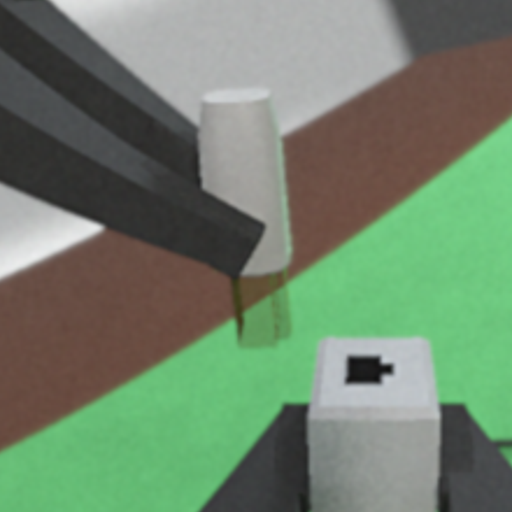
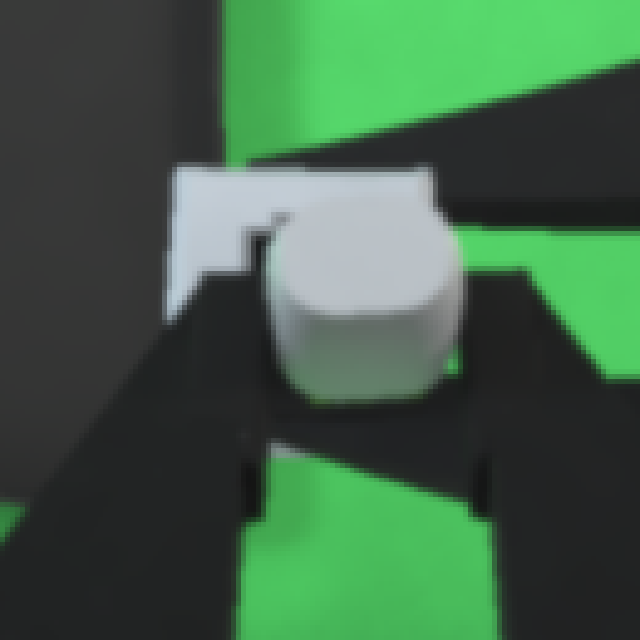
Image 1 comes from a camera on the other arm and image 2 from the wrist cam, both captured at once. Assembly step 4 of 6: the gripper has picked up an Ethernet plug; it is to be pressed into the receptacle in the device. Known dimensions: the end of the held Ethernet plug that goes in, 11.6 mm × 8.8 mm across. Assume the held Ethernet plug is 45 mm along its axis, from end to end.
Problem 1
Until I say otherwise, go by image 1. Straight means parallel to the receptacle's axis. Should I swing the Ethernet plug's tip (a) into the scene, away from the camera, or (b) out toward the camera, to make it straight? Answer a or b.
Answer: a

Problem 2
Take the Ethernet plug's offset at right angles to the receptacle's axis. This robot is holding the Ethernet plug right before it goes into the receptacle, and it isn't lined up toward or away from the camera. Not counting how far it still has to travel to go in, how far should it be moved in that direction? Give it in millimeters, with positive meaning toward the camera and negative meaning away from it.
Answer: -5.5 mm

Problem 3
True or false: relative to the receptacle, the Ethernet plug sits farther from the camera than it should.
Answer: False

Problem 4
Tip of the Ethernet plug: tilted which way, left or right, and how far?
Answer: 3.8° to the right

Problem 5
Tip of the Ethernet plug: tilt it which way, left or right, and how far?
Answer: 3.8° to the left

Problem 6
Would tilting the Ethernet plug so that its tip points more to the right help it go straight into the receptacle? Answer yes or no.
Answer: no

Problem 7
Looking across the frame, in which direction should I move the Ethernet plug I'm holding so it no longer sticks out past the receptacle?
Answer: To the right.

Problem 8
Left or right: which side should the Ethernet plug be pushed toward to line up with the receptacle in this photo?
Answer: right

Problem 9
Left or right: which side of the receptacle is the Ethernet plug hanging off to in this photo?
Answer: left
